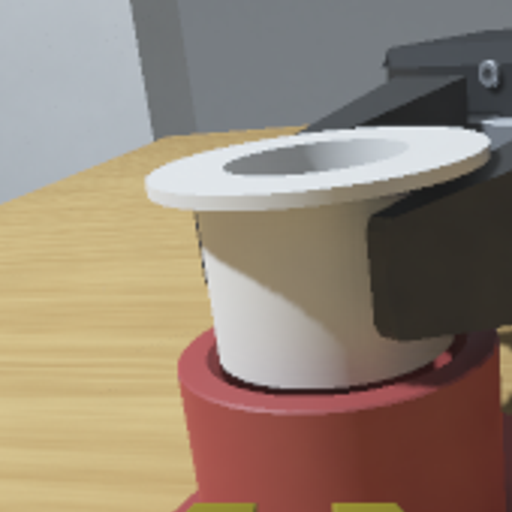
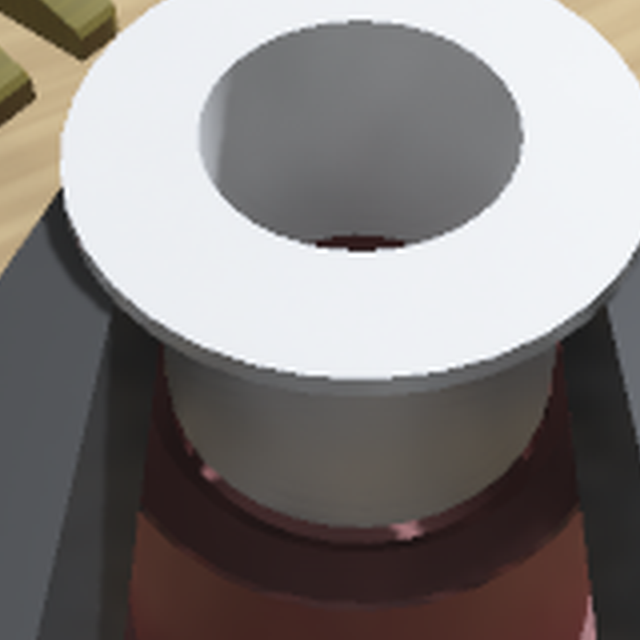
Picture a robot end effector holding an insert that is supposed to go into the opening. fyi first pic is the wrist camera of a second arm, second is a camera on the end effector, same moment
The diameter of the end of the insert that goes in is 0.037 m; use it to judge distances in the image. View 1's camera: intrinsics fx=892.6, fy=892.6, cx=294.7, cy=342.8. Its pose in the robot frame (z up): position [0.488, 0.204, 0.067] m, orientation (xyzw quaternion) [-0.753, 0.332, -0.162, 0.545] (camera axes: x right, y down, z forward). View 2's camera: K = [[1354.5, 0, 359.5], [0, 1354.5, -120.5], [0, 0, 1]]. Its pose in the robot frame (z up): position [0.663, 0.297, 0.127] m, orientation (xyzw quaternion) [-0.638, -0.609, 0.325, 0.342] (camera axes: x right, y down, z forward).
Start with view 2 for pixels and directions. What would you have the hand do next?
It's lined up and straight, so guide it straight in.
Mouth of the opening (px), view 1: (335, 341)
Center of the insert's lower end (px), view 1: (335, 340)
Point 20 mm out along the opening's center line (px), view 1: (322, 217)
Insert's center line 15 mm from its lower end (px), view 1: (325, 248)
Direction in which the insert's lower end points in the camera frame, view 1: [0.12, 0.93, 0.35]
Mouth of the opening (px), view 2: (359, 346)
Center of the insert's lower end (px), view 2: (359, 344)
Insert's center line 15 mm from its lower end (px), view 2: (360, 238)
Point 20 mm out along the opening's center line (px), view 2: (360, 201)
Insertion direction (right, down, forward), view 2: [0.00, 0.83, 0.55]
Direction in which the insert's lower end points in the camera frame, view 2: [0.00, 0.83, 0.55]
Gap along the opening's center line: 0.2 mm
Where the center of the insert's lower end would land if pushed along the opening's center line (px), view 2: (359, 346)
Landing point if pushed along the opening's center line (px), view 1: (335, 341)
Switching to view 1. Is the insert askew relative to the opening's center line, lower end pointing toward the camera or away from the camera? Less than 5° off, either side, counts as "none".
none
